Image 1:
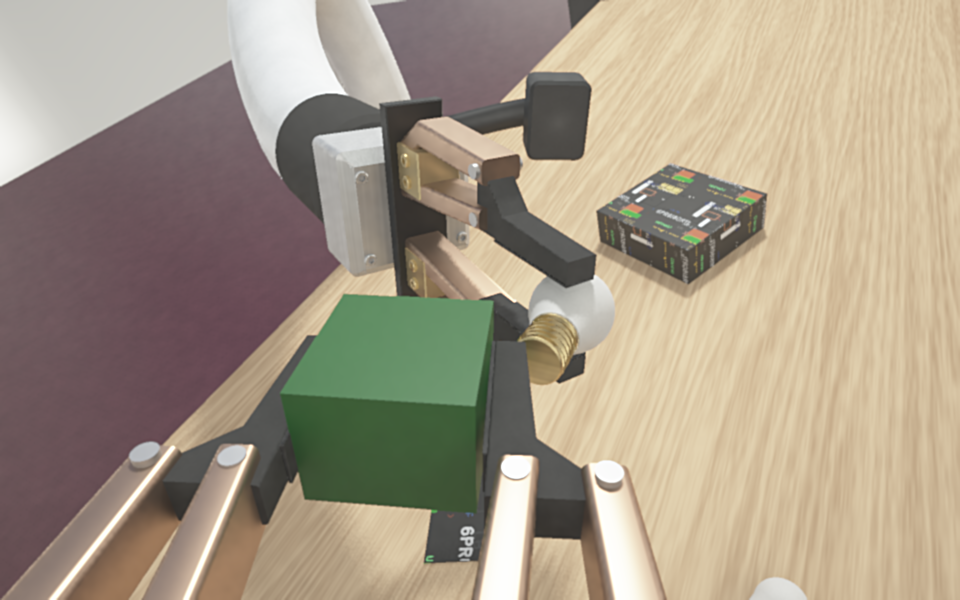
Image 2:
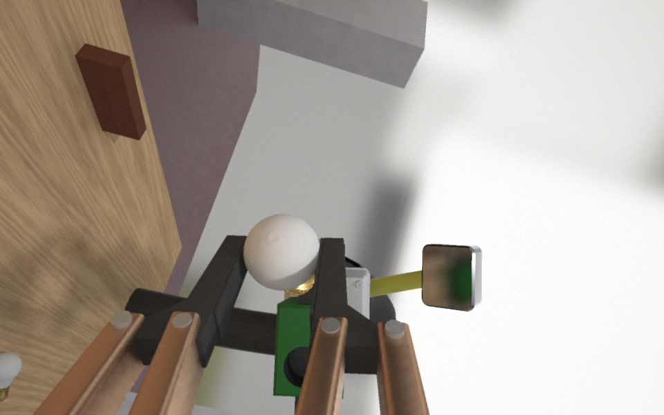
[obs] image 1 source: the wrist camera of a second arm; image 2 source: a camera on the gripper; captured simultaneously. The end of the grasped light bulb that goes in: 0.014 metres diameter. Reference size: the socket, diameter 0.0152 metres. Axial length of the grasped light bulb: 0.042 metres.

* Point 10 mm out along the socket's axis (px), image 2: [299, 374]
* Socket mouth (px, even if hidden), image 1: [398, 349]
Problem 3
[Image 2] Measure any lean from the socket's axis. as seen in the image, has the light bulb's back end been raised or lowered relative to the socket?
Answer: it's been raised.
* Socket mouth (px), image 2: [303, 367]
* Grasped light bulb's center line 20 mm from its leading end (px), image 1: [561, 325]
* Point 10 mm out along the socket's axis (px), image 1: [407, 327]
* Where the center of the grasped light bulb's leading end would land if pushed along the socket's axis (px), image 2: [298, 278]
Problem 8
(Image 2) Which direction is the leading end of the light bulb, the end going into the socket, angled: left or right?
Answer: right
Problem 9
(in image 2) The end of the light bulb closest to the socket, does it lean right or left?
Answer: It leans right.
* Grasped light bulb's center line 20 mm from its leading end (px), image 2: [287, 261]
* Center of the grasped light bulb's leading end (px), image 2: [297, 278]
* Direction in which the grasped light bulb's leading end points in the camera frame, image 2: [0.08, 0.45, 0.89]
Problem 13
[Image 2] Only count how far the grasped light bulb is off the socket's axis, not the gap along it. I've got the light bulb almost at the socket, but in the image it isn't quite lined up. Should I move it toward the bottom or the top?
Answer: bottom
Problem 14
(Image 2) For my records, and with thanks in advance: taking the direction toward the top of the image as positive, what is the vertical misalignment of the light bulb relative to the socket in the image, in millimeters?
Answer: +33.3 mm
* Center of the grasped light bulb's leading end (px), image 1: [535, 362]
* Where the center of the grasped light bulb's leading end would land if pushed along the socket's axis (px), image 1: [535, 367]
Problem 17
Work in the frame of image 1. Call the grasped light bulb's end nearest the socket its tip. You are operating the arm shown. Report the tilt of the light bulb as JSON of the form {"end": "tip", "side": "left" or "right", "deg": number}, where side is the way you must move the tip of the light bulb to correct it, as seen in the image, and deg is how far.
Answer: {"end": "tip", "side": "right", "deg": 19.2}
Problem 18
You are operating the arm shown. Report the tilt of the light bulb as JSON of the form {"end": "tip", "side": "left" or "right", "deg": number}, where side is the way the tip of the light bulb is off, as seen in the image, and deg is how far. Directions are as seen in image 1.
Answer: {"end": "tip", "side": "left", "deg": 19.2}
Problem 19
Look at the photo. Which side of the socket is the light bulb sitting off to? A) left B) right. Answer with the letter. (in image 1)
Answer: B
